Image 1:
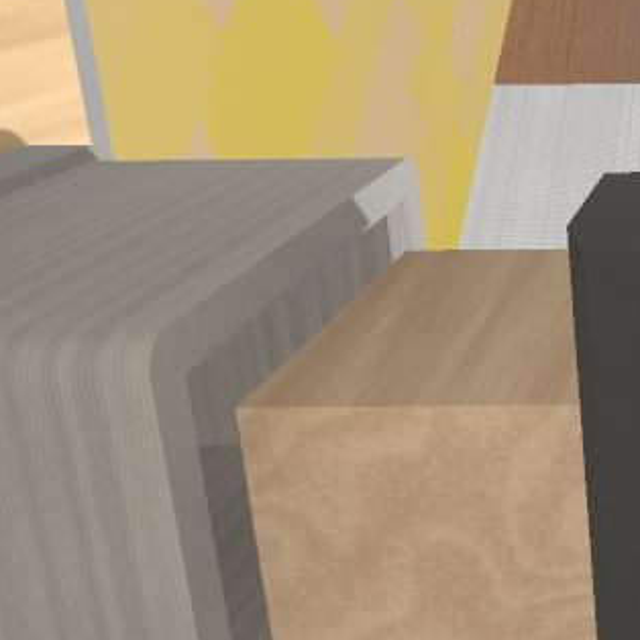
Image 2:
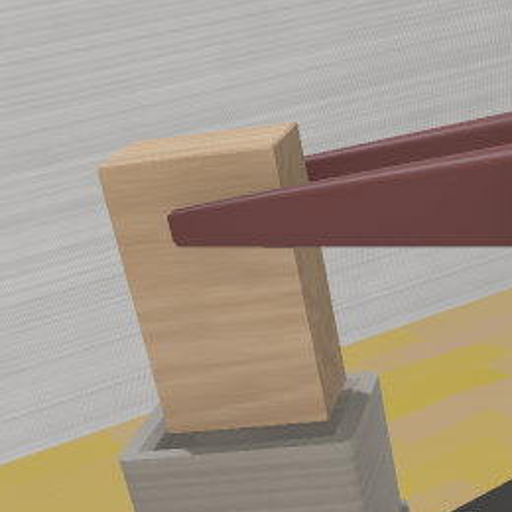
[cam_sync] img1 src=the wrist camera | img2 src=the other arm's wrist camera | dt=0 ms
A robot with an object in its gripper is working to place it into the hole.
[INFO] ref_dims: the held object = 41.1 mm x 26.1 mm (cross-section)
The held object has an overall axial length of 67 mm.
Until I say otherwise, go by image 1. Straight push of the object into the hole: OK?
Yes. It's lined up and straight, so slide it straight in.
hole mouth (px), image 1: (340, 418)
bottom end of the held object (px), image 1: (345, 428)
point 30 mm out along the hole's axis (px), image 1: (613, 415)
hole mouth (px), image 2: (253, 413)
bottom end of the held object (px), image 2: (260, 407)
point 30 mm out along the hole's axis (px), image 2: (227, 303)
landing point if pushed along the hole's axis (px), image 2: (261, 413)
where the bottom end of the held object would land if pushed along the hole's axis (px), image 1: (331, 428)
